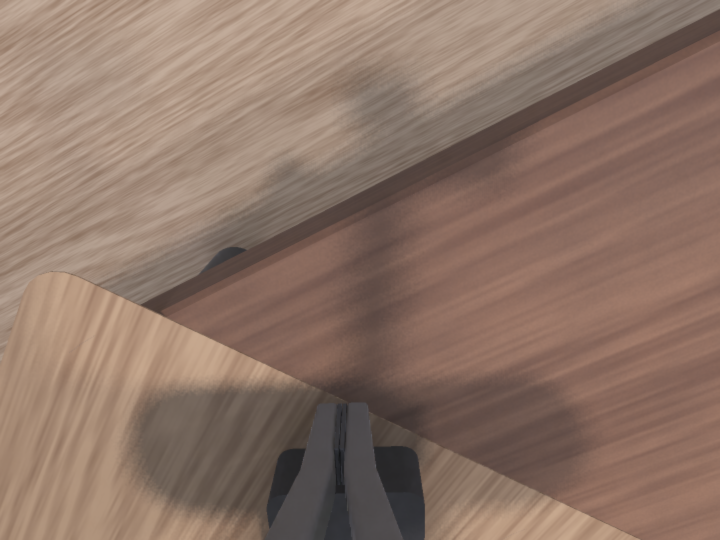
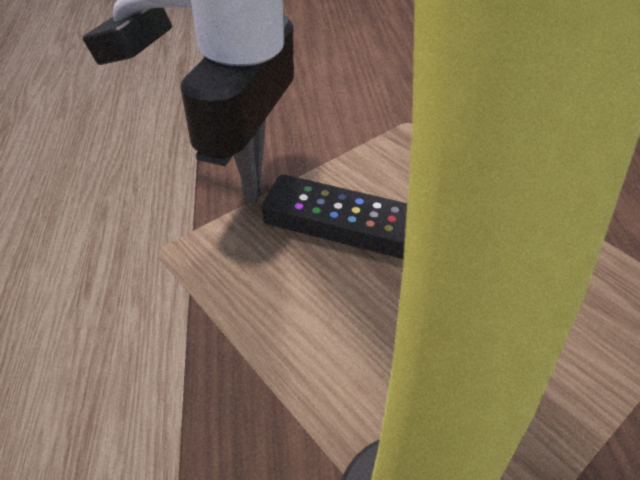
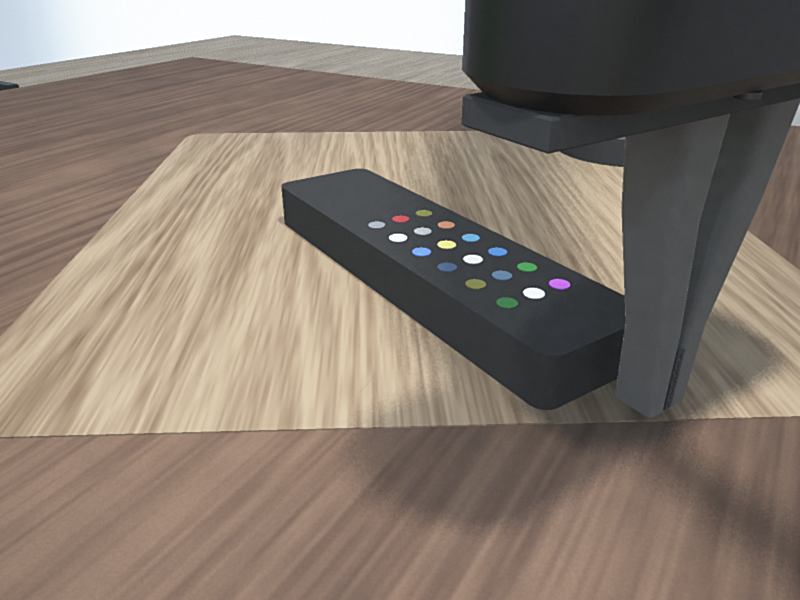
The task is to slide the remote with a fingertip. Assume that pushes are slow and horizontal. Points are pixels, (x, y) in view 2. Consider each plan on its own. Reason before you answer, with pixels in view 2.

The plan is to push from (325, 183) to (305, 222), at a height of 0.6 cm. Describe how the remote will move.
Center of mass: (368, 221)
Looking along the push, its line passes 5.2 cm right of the center of mass.
Pushing on the right turns it counterclockwise.
Answer: It slides, and turns counterclockwise by about 25° (seen from above).

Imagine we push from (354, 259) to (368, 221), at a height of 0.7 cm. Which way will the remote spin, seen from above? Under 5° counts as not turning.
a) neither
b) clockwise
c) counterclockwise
Center of mass: (368, 221)
The line of the push goes through the center of mass.
That leaves almost no lever to turn it.
Answer: a
